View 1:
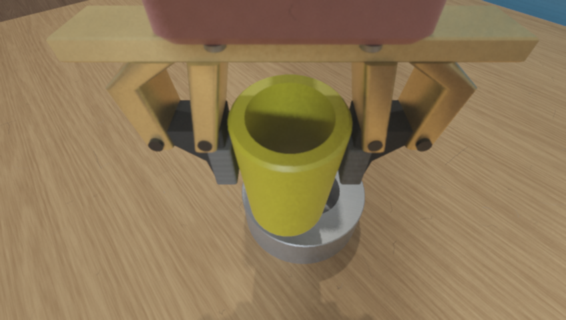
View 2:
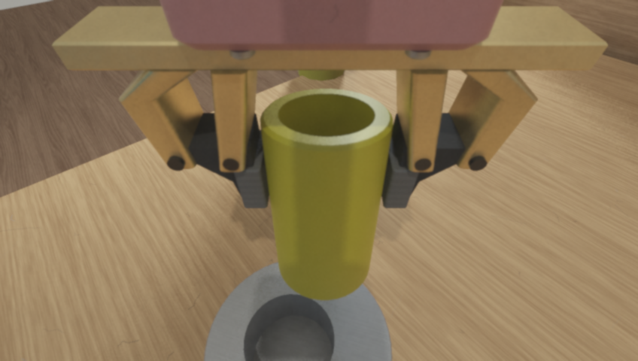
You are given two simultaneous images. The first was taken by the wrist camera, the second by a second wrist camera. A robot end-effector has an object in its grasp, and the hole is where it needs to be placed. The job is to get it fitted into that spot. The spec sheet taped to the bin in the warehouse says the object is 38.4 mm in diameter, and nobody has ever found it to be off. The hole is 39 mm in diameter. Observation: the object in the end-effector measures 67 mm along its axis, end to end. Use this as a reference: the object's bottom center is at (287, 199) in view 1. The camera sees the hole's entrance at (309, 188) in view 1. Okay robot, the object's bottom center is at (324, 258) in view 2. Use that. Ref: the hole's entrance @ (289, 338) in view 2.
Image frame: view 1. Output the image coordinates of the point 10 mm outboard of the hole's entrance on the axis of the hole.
(310, 179)
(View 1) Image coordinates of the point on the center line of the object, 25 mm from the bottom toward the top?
(287, 177)
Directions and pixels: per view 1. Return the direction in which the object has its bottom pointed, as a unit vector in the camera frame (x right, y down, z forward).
[0.00, 0.51, 0.86]
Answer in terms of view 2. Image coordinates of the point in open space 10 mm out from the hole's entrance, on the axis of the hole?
(287, 330)
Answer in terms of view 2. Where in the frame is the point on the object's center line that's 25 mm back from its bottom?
(324, 216)
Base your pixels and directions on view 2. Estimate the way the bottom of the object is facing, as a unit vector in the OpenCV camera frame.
[0.00, 0.79, 0.62]
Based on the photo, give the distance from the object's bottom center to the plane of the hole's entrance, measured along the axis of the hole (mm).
25.7
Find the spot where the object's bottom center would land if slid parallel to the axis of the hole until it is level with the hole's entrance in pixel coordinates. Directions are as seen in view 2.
(323, 285)
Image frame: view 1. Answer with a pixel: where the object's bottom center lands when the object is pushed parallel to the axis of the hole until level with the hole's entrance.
(286, 222)
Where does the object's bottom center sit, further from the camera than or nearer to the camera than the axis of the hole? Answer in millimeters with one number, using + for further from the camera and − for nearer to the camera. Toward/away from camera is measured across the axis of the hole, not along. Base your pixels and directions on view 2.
+22.2
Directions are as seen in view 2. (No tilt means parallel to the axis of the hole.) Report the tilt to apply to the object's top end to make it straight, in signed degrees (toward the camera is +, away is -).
+9°
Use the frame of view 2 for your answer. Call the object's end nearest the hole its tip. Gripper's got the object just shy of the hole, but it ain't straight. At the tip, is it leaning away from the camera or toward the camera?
Toward
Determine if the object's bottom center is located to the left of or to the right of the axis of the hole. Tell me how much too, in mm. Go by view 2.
17.1 mm right
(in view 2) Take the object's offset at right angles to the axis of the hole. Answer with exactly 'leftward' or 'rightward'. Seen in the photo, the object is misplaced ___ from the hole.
rightward
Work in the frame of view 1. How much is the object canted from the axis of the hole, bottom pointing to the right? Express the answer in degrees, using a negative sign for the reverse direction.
-1
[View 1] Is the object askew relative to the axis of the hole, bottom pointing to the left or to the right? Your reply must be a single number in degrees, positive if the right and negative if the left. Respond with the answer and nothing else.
-1
